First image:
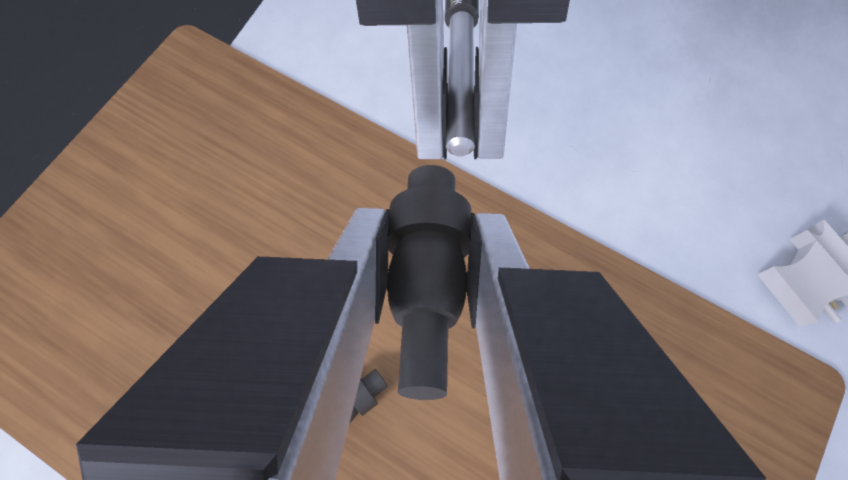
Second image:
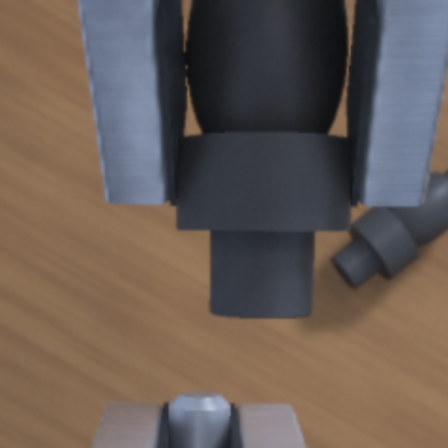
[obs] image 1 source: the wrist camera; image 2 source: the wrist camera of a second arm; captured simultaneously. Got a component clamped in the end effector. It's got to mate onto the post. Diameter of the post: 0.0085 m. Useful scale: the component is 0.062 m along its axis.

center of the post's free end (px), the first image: (460, 150)
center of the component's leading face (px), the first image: (431, 179)
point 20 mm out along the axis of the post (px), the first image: (459, 205)
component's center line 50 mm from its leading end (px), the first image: (424, 343)
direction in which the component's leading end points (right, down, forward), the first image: [0.04, -0.85, 0.52]
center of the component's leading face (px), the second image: (260, 314)
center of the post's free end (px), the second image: (199, 394)
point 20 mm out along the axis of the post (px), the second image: (200, 245)
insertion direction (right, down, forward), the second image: [-0.01, 0.98, 0.22]
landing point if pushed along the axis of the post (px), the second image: (258, 395)
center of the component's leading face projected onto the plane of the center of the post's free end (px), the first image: (433, 150)
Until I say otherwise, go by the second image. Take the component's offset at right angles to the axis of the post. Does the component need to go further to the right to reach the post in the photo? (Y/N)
N
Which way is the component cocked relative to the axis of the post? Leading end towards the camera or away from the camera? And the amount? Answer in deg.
0°
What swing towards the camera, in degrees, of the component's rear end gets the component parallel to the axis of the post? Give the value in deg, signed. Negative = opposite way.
0
